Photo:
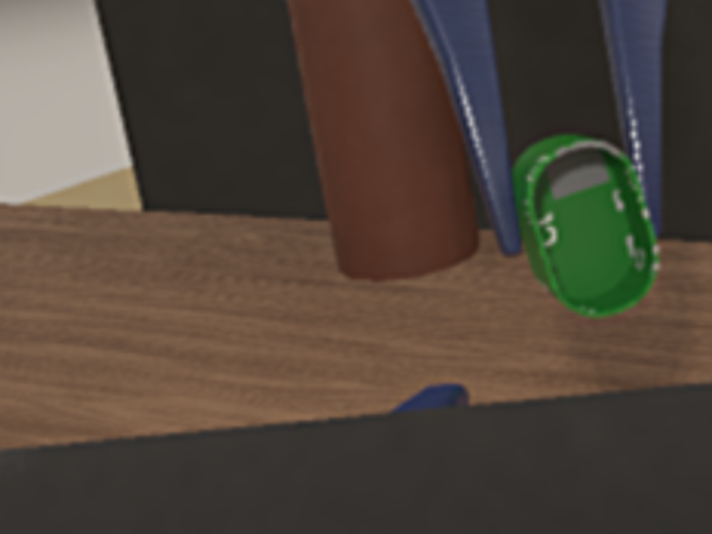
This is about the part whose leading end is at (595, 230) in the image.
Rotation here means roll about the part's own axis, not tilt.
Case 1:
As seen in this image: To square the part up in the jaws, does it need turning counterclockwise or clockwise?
Clockwise
